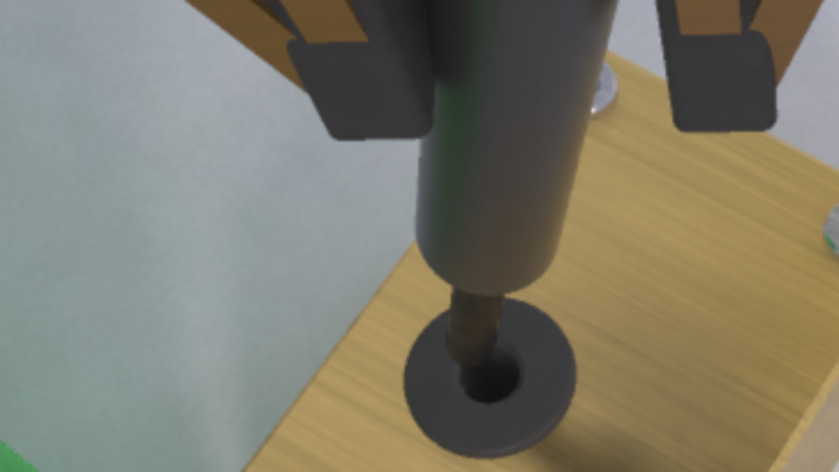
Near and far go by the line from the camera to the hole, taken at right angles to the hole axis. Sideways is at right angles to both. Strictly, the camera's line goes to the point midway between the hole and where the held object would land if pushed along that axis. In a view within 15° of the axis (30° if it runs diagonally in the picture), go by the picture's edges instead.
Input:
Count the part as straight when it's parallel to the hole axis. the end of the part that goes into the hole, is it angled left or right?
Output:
left
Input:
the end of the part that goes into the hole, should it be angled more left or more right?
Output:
right
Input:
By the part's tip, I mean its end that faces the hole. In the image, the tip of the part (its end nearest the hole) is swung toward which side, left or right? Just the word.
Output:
left
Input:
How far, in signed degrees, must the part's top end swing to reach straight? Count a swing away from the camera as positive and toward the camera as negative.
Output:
+7°
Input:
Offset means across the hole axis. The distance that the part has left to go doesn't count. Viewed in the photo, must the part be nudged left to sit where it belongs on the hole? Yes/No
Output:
No
